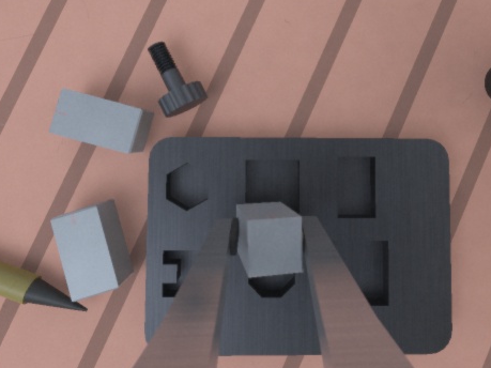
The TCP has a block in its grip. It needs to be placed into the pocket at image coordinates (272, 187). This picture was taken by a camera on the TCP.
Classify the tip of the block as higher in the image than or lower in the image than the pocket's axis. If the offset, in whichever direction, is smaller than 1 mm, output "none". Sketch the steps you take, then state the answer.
Tip at [258, 225], pocket at [272, 187]
Gap along the axis ≈ 1.8 mm
Pushed straight in, it lands at [258, 224]
Its miss has a component of 37.5 px toward the bottom of the picture
Scale that way ≈ 2.47 px/mm
Offset = 37.5 / 2.47 = 15.2 mm
So: Lower
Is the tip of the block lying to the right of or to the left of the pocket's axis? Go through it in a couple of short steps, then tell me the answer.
Tip at [258, 225], pocket at [272, 187]
Gap along the axis ≈ 1.8 mm
Pushed straight in, it lands at [258, 224]
Its miss has a component of 13.5 px to the left
Scale that way ≈ 2.44 px/mm
Offset = 13.5 / 2.44 = 5.5 mm
So: Left
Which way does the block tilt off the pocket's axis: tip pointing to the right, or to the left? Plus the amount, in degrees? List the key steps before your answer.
Tip at [258, 225]
30 mm back along its center line: [274, 244]
If it were straight, that would be at [257, 245]
The difference has a component of 16.7 px to the right
At about 3.03 px/mm, that's 16.7 / 3.03 = 5.5 mm
Its back end leans asin(5.5 / 30) = 11° that way, so its tip points to the left
So: Left, 11°
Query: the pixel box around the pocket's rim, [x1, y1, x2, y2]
[244, 159, 299, 214]
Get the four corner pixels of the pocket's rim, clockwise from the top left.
[245, 159], [299, 160], [299, 214], [244, 214]
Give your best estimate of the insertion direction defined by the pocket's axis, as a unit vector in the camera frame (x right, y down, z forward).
[-0.03, 0.06, 1.00]
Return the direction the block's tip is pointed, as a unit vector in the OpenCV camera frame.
[-0.21, 0.05, 0.98]
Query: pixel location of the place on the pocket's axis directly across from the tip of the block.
[272, 187]
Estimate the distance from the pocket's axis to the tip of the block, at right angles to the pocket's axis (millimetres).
16.2 mm
